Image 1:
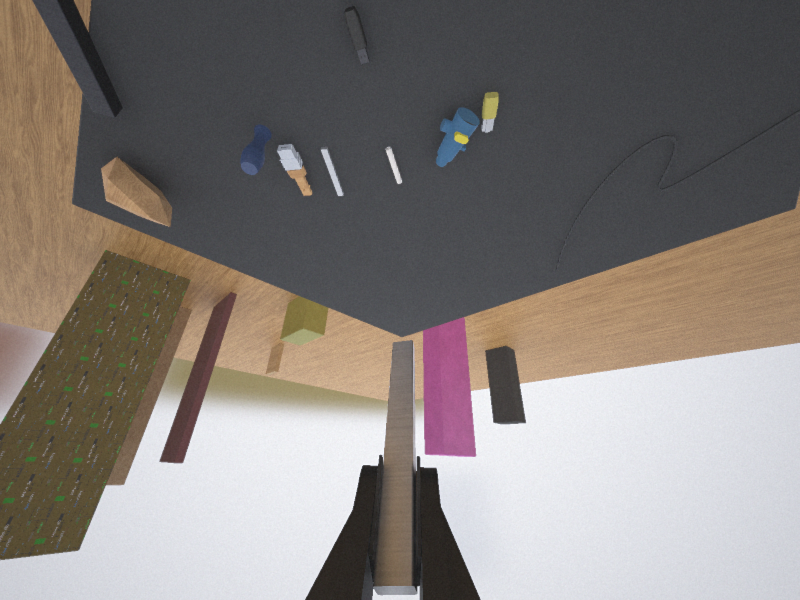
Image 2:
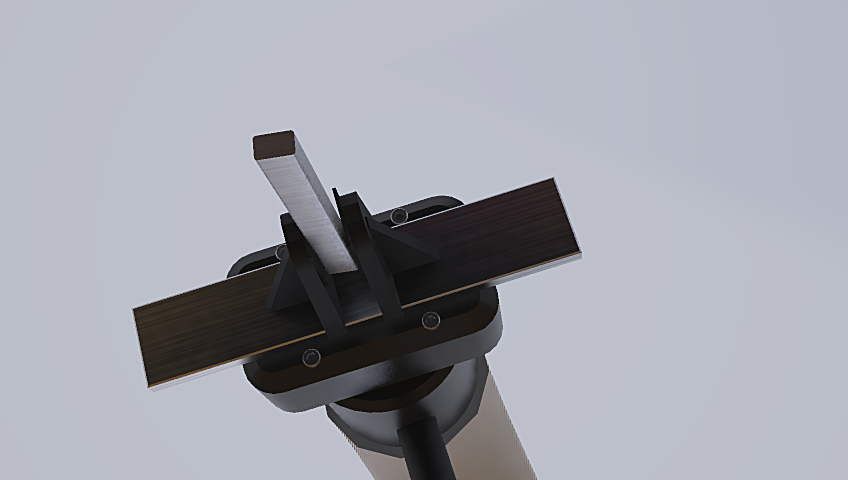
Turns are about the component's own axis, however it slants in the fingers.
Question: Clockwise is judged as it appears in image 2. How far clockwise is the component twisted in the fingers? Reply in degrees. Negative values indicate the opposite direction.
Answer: 9.6

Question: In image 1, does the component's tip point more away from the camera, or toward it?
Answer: Away

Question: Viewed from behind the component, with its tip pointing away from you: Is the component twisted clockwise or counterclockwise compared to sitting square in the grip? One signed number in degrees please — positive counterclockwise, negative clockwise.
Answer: 9.6
